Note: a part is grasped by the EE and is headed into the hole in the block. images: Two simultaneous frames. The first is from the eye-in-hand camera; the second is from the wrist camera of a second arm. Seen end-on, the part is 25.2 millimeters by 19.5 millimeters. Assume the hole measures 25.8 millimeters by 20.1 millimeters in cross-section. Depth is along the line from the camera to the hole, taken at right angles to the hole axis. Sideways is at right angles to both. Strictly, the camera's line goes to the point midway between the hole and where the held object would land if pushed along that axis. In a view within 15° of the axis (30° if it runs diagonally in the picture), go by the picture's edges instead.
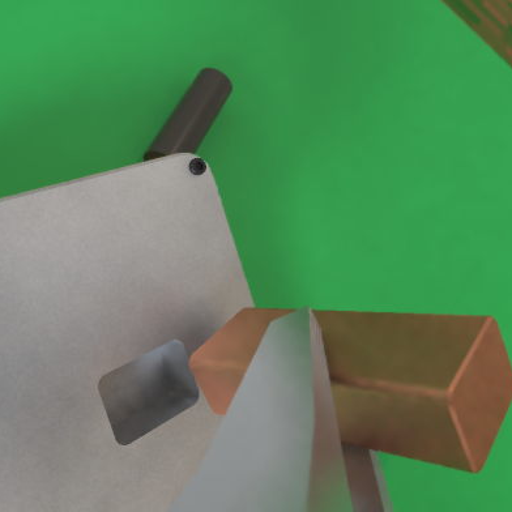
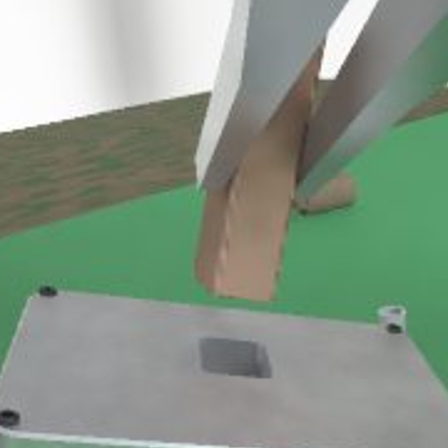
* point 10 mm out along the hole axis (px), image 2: [239, 324]
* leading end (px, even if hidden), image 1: [231, 358]
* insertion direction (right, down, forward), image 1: [-0.65, 0.13, 0.75]

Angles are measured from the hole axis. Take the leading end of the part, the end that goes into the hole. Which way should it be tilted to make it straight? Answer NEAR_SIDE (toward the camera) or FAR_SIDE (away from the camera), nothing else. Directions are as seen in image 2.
FAR_SIDE

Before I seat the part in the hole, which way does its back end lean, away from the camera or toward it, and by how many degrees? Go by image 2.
Away from the camera, by 8.2 degrees.
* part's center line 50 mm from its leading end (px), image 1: [377, 377]
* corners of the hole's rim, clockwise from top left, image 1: [94, 379], [180, 336], [202, 400], [119, 450]
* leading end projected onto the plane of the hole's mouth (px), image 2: [225, 331]
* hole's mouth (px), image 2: [234, 356]
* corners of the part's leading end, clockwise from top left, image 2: [192, 276], [247, 284], [272, 303], [213, 295]
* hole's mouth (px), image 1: [151, 390]
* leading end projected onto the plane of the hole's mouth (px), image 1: [207, 354]

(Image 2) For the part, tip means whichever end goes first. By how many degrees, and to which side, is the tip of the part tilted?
2.5° to the left

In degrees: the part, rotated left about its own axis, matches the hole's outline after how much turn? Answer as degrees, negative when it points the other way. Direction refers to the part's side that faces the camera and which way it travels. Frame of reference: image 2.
11.7
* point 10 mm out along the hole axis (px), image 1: [167, 395]
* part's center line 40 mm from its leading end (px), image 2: [257, 153]
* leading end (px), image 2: [231, 289]

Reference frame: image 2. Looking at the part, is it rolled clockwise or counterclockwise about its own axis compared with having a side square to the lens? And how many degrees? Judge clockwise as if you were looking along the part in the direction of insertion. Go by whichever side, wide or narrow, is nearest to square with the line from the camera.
counterclockwise, 19.6°

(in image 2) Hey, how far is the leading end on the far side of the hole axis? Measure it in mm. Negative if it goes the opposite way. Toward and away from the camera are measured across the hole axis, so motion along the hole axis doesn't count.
19

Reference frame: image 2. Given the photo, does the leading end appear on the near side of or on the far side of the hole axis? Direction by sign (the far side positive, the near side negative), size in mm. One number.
19
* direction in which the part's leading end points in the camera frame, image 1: [-0.75, 0.10, 0.65]
